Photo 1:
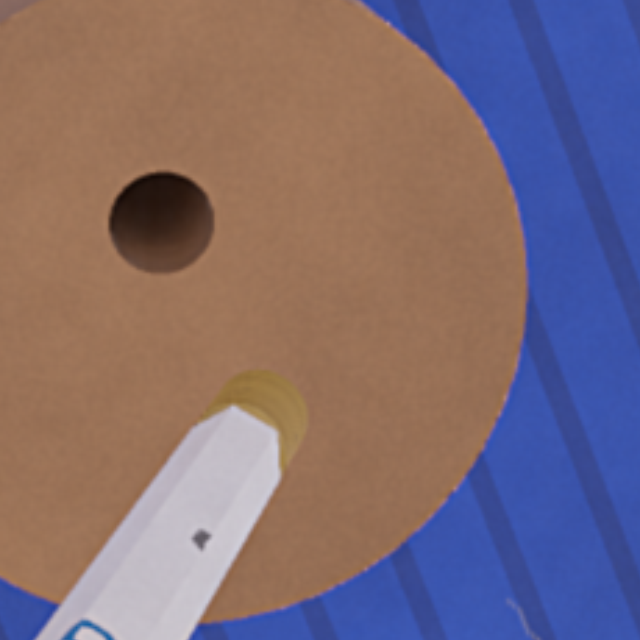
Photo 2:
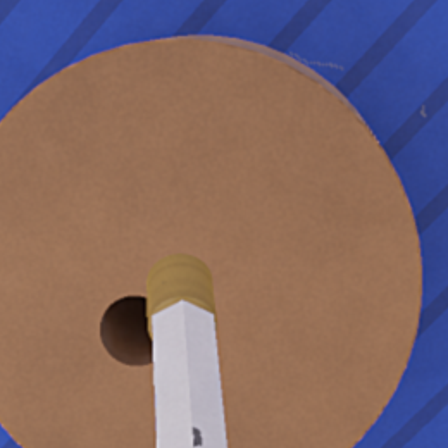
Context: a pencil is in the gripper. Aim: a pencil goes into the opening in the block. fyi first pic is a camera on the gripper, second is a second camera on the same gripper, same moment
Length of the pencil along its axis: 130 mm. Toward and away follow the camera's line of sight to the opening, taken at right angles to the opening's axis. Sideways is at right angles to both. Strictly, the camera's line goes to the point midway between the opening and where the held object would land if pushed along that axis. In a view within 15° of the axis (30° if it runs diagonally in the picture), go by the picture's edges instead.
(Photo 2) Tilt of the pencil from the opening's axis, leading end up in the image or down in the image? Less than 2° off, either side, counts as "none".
up
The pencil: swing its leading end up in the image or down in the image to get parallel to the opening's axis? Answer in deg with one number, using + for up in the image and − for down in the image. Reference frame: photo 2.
-21
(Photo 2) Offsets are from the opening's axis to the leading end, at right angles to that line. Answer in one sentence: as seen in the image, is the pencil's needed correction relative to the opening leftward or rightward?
Its needed correction is leftward.
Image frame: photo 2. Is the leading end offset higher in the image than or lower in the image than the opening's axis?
higher
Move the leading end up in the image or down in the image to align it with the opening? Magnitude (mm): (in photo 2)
12.6 mm down
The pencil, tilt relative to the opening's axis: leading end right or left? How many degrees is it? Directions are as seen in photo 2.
7° left
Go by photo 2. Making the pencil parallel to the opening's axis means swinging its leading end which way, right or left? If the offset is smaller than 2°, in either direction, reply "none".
right
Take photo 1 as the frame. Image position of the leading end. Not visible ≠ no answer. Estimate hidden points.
x=263, y=411
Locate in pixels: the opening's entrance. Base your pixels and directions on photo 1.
x=161, y=223
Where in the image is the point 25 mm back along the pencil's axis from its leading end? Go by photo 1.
x=207, y=497
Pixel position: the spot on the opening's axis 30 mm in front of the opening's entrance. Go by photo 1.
x=202, y=311
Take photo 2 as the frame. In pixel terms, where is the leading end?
x=179, y=278
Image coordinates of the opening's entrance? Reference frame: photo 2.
x=135, y=331
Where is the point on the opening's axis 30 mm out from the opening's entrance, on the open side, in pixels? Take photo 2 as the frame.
x=110, y=379
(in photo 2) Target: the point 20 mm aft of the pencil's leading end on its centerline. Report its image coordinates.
x=185, y=359
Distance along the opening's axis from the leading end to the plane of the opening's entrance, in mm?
21.4 mm
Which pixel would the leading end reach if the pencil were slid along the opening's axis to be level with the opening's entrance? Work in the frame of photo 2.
x=191, y=253
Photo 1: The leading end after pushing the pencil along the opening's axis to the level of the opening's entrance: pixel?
x=229, y=339
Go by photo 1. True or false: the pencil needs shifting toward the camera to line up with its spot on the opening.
True
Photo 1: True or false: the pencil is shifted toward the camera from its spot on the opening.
False
